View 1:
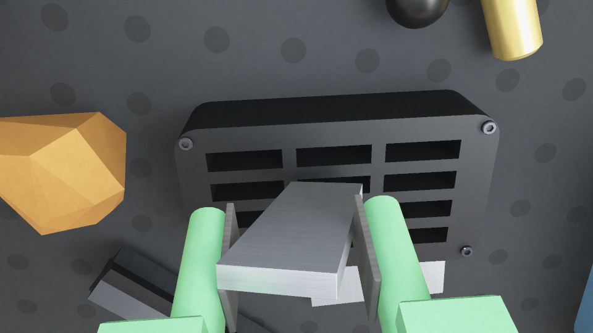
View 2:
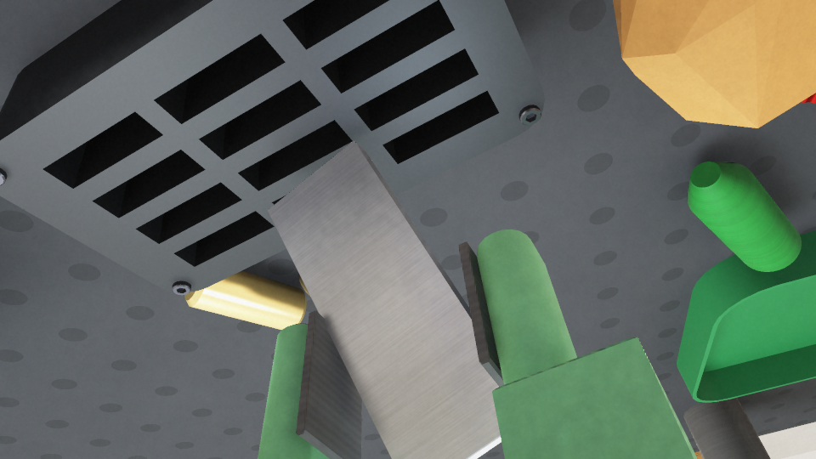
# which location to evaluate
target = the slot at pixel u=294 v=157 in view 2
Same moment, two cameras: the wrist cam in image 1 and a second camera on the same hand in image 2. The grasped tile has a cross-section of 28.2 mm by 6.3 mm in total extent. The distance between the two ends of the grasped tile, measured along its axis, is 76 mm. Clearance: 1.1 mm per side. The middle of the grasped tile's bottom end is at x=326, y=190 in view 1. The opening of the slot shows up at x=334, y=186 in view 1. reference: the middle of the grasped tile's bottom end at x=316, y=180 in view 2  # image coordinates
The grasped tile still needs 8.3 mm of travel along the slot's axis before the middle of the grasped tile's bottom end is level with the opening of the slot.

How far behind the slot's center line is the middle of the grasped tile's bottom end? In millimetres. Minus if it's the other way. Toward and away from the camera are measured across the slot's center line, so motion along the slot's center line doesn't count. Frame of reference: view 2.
+1
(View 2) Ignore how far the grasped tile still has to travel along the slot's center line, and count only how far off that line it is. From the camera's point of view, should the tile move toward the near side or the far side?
Toward the near side.
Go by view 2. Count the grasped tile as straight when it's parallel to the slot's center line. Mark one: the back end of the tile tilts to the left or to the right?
right
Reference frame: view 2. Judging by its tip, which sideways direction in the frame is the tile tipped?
Left
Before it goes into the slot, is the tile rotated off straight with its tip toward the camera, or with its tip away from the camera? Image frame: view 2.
It's rotated with its tip toward the camera.
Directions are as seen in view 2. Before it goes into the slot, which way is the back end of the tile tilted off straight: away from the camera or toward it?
The back end is tilted 4° away from the camera.
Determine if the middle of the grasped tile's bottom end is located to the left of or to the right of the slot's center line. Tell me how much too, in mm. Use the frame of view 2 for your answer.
5 mm right
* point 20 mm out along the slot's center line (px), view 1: x=340, y=212
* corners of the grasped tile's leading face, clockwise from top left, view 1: x=291, y=181, x=362, y=183, x=362, y=198, x=292, y=196
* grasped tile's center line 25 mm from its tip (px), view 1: x=315, y=210
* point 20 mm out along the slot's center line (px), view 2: x=297, y=213
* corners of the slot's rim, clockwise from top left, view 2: x=237, y=172, x=334, y=119, x=352, y=141, x=258, y=191
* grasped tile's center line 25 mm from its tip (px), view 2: x=359, y=254
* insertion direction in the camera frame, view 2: [-0.15, -0.75, 0.64]
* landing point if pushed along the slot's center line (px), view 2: x=314, y=158
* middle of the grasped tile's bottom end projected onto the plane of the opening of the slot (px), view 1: x=324, y=179
